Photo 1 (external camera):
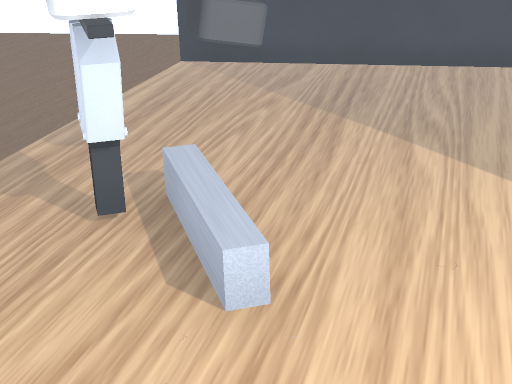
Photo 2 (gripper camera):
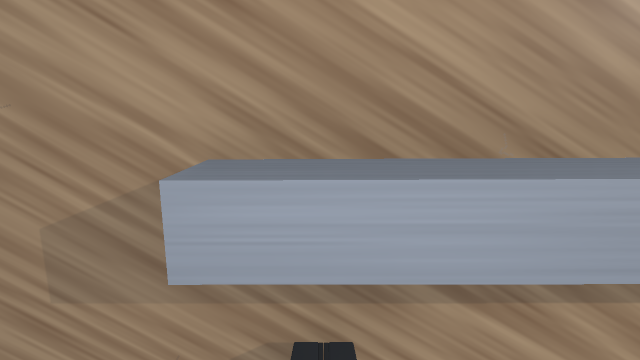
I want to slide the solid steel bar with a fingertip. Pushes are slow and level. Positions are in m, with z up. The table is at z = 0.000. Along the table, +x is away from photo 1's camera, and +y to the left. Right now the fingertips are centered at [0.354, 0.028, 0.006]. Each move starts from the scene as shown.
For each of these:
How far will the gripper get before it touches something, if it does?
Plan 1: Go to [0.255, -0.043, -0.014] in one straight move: About 0.037 m
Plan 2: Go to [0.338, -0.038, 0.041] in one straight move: About 0.038 m
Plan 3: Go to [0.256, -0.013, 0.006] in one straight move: All the way
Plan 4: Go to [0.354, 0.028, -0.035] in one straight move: About 0.007 m
